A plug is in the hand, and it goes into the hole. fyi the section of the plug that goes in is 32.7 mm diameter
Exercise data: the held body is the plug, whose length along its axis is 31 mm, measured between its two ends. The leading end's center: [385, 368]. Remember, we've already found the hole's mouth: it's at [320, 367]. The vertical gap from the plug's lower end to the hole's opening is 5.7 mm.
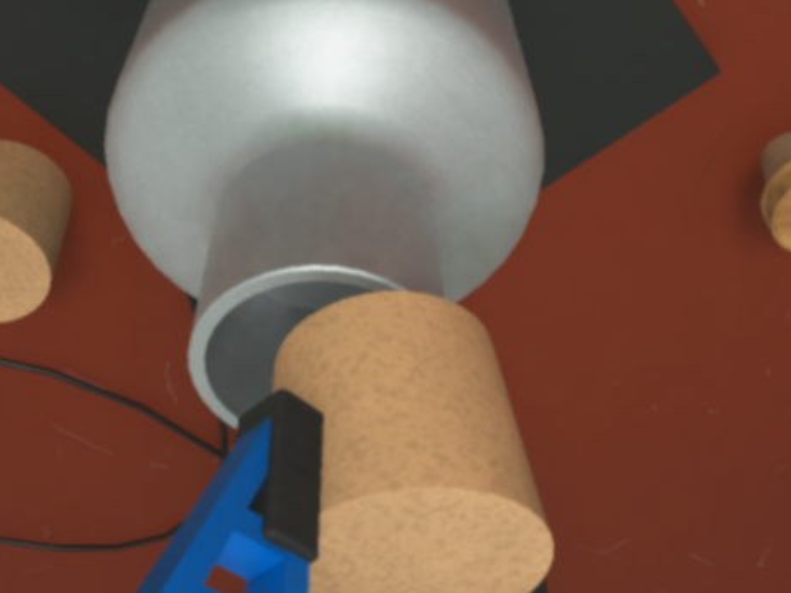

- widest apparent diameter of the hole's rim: 229 px
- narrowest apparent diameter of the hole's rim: 161 px
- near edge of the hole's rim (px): [318, 280]
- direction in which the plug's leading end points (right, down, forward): [-0.13, -0.67, 0.73]
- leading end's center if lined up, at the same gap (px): [319, 396]
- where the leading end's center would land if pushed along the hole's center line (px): [384, 340]
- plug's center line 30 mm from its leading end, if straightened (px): [390, 554]
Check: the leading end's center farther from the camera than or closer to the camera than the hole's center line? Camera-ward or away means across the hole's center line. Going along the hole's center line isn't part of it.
closer
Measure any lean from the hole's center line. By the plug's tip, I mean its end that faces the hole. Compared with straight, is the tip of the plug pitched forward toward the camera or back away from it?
The tip is pitched forward toward the camera.
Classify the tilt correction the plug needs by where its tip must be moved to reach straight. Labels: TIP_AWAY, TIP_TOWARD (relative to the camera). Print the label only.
TIP_AWAY
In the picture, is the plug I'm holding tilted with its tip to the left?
Yes
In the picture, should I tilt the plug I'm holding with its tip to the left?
No
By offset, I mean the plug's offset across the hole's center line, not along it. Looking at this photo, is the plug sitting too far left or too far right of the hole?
It's sitting too far right.
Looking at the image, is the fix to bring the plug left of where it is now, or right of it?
The fix is to bring it left.
